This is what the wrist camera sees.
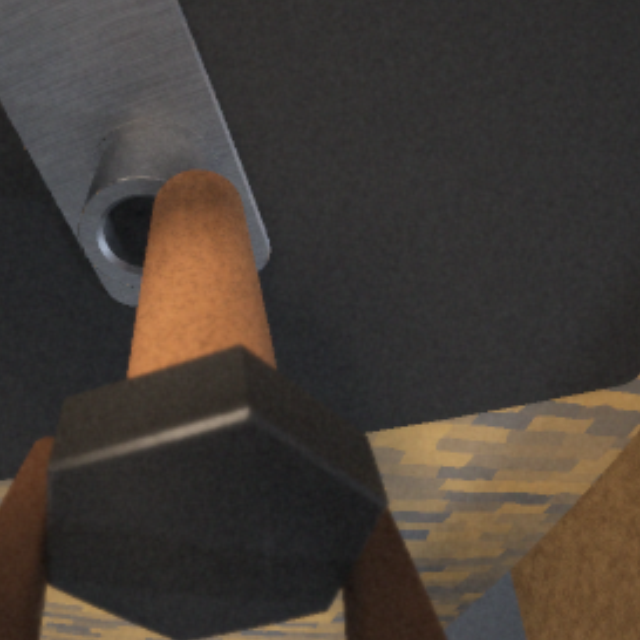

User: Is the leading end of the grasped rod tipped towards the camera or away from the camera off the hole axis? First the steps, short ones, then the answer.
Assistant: If it were straight, the grasped rod would be seen about 31° from end-on
It's seen about 21° from end-on
Its tail end leans 31 - 21 = 10° towards the camera, so its leading end points away from the camera
Answer: Away
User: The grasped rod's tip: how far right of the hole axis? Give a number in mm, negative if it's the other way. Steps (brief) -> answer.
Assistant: Leading end at (198, 212), hole at (144, 236)
Gap along the axis ≈ 3.9 mm
Pushed straight in, it lands at (198, 203)
Its miss has a component of 49.9 px right
Scale that way ≈ 4.61 px/mm
Offset = 49.9 / 4.61 = 10.8 mm
Answer: 10.8
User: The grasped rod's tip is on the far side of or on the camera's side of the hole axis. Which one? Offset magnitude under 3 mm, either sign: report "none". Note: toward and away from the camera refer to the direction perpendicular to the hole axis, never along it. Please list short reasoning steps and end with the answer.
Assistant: Leading end at (198, 212), hole at (144, 236)
Gap along the axis ≈ 3.9 mm
Pushed straight in, it lands at (198, 203)
Its miss has a component of 38.9 px towards the camera
Scale that way ≈ 3.9 px/mm
Offset = 38.9 / 3.9 = 10.0 mm
Answer: Camera's side
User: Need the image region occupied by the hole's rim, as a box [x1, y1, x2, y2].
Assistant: [102, 199, 187, 270]
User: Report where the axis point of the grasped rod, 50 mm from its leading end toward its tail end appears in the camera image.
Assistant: (201, 341)
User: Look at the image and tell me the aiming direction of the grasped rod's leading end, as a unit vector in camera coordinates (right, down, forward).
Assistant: [-0.01, -0.55, 0.83]
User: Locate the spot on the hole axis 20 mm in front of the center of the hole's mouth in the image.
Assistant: (135, 291)
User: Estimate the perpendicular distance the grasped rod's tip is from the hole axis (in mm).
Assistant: 14.7 mm
